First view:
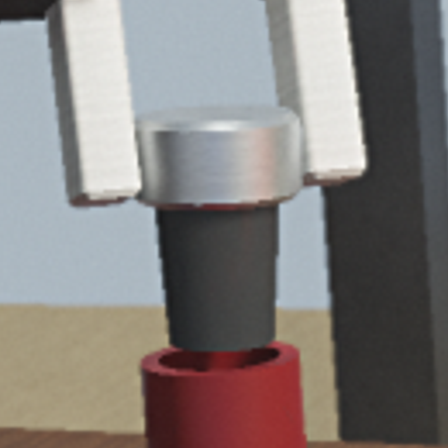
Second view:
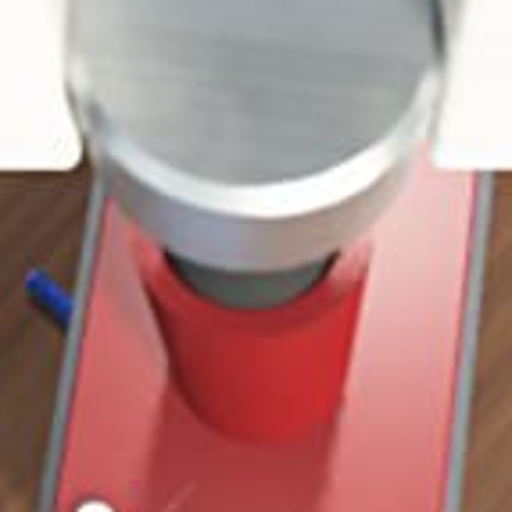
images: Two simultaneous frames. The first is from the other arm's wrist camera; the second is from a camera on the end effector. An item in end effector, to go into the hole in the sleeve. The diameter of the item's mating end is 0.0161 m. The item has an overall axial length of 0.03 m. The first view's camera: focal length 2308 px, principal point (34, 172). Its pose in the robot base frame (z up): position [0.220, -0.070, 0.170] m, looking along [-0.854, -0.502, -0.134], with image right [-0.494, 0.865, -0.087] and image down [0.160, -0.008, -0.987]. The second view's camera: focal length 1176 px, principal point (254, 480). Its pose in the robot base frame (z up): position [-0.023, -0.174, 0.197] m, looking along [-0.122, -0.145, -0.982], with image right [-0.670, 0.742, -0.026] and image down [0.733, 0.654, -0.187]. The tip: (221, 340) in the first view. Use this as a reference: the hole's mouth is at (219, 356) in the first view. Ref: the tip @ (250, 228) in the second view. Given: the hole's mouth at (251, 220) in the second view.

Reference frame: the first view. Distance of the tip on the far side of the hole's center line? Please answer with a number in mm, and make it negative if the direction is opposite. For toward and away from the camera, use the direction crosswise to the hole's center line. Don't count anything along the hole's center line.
-1.8
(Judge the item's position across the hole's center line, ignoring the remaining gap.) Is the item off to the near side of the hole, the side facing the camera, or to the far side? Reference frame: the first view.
near
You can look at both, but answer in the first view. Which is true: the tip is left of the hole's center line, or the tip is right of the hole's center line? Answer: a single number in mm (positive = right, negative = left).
0.5
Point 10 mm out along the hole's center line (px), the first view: (213, 283)
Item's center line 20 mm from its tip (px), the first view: (216, 191)
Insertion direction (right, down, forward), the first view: [0.09, 0.99, 0.13]
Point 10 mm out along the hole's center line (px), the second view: (247, 168)
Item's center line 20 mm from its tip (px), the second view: (253, 111)
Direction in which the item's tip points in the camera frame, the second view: [-0.01, 0.18, 0.98]
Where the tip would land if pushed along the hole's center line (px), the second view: (251, 240)
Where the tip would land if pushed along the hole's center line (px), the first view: (223, 359)
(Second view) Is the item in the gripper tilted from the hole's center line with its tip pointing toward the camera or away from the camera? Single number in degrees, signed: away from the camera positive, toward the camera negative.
0
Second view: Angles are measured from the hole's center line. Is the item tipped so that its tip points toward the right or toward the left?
Its tip points toward the left.
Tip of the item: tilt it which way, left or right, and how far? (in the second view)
2° to the right
